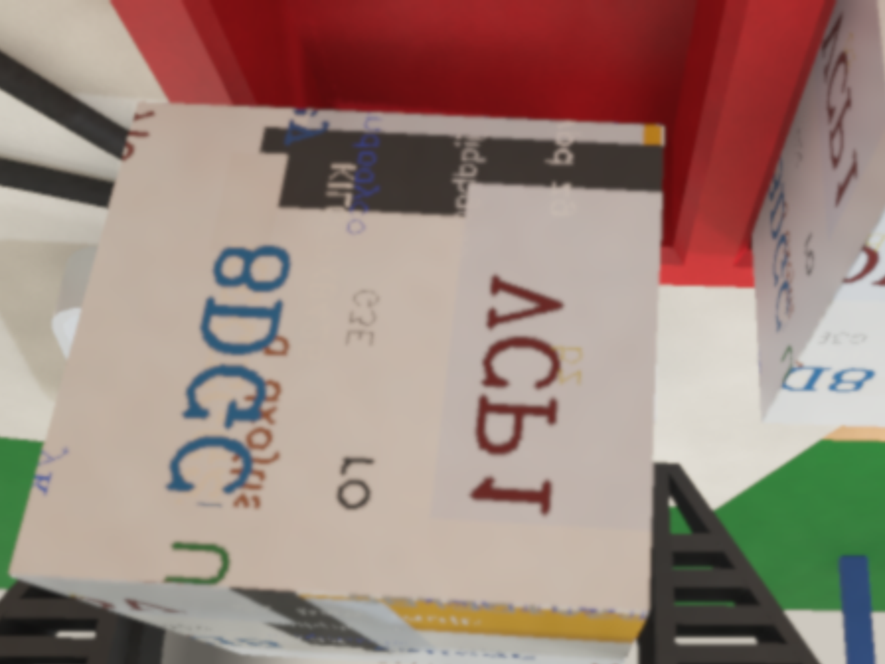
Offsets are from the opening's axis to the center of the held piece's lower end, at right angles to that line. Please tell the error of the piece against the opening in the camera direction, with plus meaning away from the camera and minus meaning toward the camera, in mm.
+11.2 mm
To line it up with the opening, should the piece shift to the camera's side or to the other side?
the camera's side
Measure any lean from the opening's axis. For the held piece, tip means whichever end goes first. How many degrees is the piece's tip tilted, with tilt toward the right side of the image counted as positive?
2°
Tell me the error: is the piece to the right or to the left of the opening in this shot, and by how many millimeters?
To the left, 3.8 millimeters
